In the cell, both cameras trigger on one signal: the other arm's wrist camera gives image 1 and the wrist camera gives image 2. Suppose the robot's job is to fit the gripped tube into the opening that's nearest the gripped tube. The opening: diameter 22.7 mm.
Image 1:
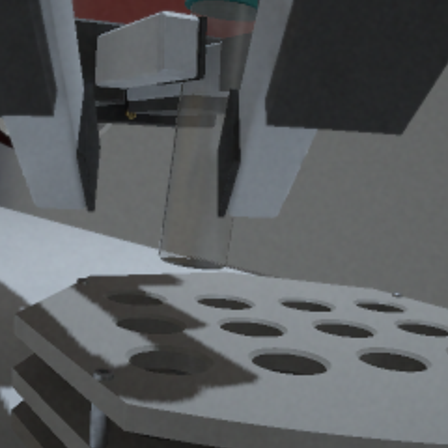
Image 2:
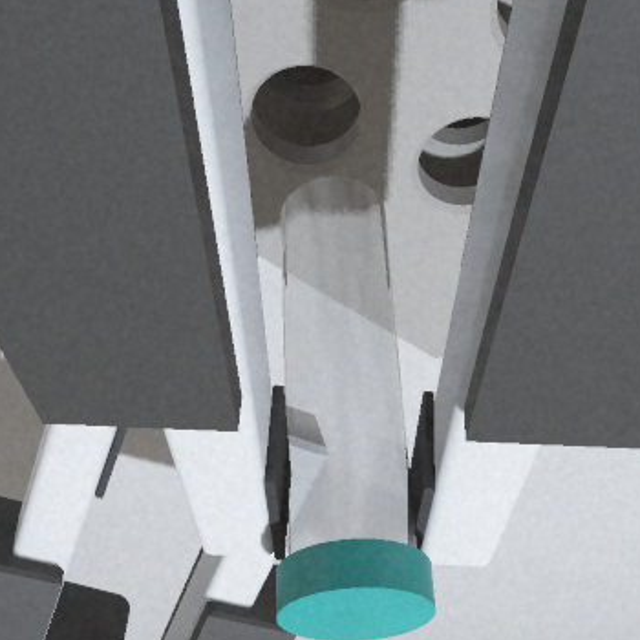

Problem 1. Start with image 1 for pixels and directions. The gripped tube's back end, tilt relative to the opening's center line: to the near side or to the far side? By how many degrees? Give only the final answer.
1.0° to the far side
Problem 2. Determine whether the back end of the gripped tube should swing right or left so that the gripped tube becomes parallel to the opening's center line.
left
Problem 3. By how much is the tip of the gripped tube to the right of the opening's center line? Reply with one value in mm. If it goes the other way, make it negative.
3.7
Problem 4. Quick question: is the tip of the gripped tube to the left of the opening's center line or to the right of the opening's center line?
right
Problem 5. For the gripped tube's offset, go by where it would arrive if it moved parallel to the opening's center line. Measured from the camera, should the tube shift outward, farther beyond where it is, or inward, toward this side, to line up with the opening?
Inward
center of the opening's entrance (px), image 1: [169, 358]
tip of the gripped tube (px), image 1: [192, 263]
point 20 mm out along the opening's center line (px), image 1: [176, 290]
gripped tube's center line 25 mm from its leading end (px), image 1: [204, 175]
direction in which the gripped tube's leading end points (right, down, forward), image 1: [-0.13, 0.99, 0.07]
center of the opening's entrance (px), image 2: [306, 122]
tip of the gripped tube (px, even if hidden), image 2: [332, 214]
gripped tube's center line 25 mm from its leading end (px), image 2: [339, 321]
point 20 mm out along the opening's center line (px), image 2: [304, 194]
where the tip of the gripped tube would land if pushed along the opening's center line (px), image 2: [333, 113]
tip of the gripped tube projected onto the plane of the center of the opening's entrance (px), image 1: [182, 355]
